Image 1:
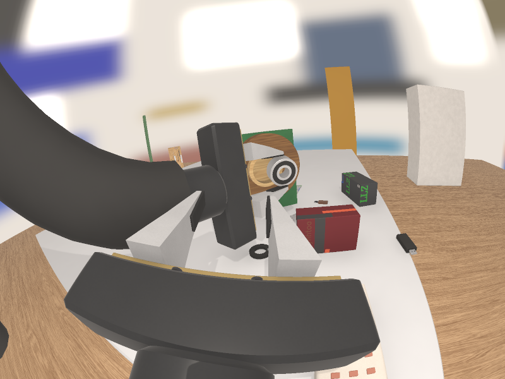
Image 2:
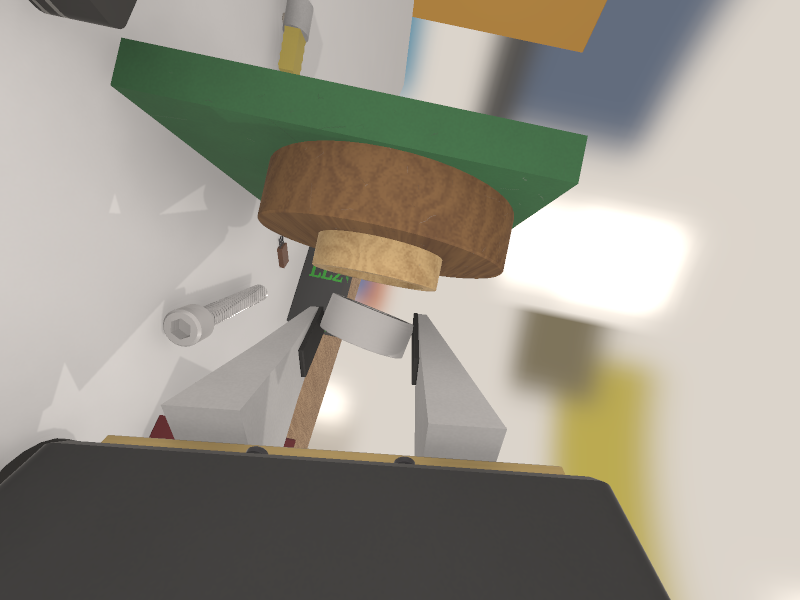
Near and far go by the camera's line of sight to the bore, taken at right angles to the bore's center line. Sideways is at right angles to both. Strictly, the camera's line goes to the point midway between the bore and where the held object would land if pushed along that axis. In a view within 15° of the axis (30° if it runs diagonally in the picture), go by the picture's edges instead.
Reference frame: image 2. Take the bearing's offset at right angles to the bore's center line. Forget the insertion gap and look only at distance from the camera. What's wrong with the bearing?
Too far from the camera.
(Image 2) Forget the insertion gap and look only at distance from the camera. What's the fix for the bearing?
Move it toward the camera.
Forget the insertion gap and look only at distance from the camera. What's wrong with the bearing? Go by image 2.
Too far from the camera.
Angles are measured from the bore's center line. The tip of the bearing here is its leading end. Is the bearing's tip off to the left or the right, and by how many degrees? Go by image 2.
The right, 10°
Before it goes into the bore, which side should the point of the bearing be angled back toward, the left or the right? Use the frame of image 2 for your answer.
It should be angled back toward the left.
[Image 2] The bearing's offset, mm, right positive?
2.5 mm
